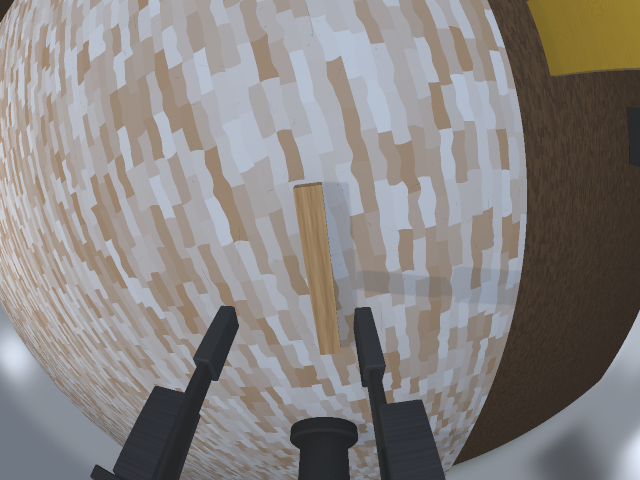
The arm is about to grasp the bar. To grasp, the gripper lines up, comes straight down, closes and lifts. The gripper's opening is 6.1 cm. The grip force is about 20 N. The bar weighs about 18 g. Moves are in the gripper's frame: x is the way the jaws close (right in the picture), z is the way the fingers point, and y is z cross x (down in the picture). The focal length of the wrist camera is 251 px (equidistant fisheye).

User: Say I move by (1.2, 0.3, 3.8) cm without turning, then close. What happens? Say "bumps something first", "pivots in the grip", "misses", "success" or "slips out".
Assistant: misses

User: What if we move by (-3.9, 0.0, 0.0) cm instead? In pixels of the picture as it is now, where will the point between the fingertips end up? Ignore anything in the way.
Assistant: (222, 315)

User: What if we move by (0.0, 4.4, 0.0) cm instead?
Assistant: (299, 371)

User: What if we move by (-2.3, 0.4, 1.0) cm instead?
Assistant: (256, 312)
